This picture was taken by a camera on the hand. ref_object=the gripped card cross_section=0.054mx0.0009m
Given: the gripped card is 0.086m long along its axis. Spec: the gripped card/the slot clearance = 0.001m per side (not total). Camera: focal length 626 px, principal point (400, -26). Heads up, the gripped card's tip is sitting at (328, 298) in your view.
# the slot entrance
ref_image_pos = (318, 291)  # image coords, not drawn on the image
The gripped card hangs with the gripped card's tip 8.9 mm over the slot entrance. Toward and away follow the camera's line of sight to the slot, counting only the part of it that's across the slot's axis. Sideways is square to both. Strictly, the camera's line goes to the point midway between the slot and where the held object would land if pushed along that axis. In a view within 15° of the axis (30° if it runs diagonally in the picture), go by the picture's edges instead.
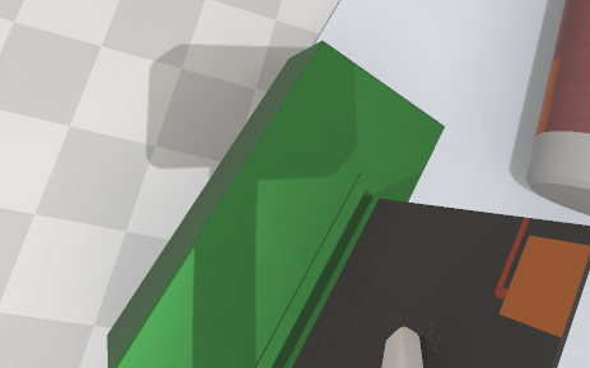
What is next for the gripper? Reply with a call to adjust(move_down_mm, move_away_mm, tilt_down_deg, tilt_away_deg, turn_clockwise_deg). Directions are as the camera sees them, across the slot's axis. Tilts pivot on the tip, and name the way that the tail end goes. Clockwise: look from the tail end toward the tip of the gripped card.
adjust(-0.1, 0.0, 0, 0, 0)
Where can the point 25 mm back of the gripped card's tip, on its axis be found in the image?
(365, 320)
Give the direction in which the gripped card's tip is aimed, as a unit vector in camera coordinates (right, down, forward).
[-0.42, 0.26, 0.87]
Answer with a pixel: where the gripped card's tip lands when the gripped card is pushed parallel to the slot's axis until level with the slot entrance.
(318, 292)
